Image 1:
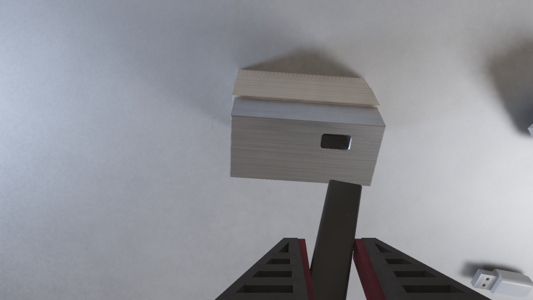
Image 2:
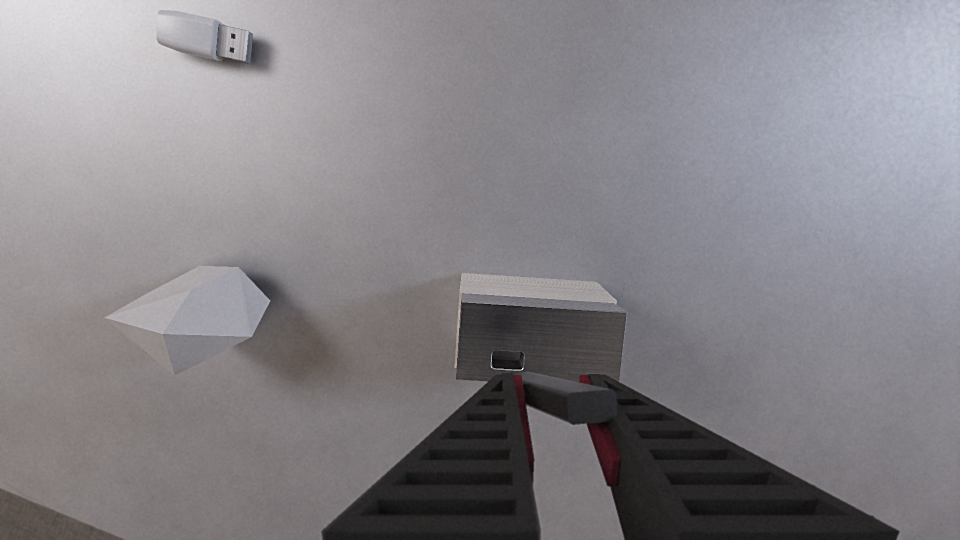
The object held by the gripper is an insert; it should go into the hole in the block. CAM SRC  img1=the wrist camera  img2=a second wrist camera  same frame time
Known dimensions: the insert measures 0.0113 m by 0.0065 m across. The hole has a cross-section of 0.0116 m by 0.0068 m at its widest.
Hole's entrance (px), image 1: [335, 142]
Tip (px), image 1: [344, 188]
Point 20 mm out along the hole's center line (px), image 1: [342, 171]
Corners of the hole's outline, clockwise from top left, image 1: [322, 134], [351, 136], [348, 150], [320, 148]
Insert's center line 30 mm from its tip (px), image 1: [330, 265]
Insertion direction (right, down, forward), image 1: [0.02, -0.53, 0.85]
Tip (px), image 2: [514, 383]
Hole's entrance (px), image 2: [507, 360]
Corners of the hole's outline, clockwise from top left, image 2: [492, 350], [524, 352], [522, 370], [491, 368]
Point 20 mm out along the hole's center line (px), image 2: [512, 379]
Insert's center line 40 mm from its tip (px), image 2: [573, 401]
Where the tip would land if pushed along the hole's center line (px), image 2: [508, 355]
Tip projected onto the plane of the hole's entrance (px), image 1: [334, 146]
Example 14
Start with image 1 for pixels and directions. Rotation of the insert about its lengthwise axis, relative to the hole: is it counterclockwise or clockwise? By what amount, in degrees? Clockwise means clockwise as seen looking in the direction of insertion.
Counterclockwise, 4.1°
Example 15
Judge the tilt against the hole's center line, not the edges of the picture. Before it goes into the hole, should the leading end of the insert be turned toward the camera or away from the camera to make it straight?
away
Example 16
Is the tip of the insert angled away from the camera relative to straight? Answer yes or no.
no
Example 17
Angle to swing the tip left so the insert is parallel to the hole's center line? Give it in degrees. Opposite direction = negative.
17.9
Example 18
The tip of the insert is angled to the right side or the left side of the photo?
It is angled to the right side.
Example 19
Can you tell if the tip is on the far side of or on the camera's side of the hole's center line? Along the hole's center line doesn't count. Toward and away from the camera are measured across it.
Far side
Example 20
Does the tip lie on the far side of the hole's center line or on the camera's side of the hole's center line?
Far side
